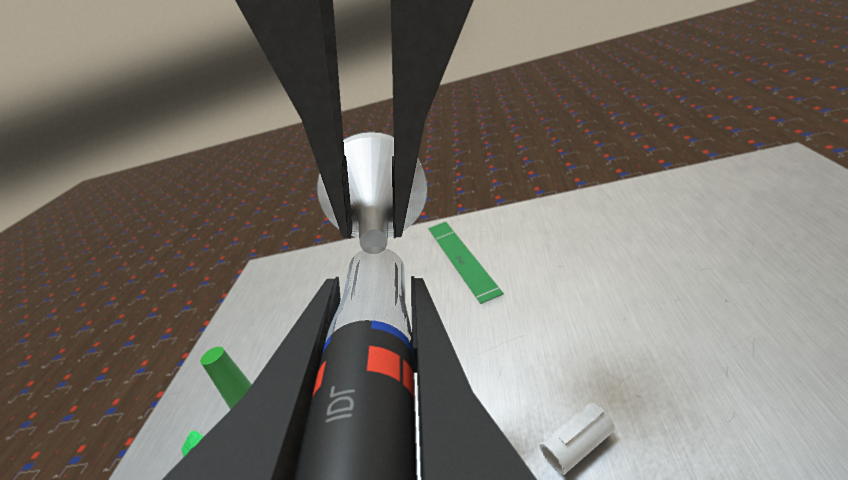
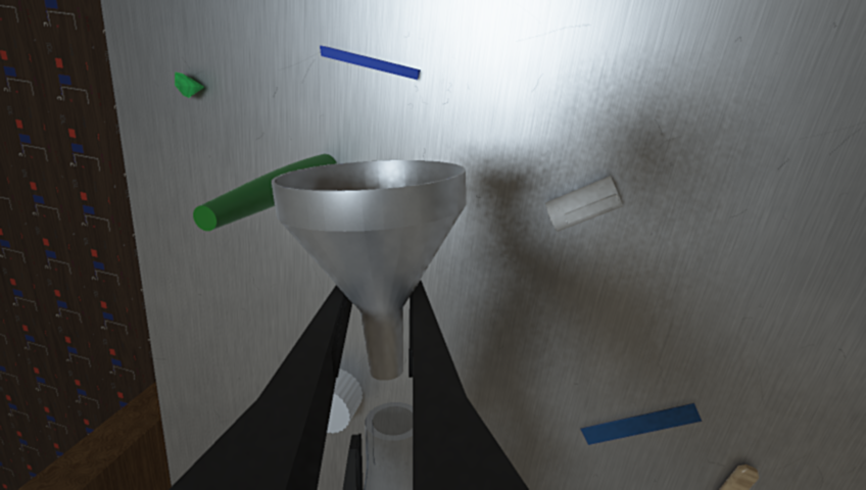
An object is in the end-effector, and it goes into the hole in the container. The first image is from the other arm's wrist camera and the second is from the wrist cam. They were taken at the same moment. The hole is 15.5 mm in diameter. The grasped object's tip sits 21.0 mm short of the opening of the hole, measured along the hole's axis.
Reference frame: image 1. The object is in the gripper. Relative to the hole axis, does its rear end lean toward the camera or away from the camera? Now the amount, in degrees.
away, 1°

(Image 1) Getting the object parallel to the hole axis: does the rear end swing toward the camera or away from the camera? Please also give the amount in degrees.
toward, 1°

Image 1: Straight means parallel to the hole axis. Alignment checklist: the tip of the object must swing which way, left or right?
left

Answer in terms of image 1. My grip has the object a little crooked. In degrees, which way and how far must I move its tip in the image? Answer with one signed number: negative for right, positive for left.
3°

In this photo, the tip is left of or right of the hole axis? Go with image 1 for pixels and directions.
left

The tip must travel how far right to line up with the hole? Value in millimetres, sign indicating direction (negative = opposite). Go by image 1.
2
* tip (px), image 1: (373, 242)
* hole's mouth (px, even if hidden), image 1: (376, 271)
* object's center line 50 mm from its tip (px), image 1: (373, 196)
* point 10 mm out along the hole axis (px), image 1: (378, 257)
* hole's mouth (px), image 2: (394, 420)
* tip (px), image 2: (386, 370)
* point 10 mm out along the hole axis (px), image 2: (394, 396)
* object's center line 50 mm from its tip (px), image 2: (375, 229)
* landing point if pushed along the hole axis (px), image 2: (387, 422)
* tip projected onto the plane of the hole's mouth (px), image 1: (370, 268)

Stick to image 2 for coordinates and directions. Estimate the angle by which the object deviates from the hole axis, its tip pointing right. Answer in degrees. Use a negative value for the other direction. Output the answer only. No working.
4

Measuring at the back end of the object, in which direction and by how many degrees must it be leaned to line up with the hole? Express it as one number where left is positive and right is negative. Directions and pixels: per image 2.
-4°
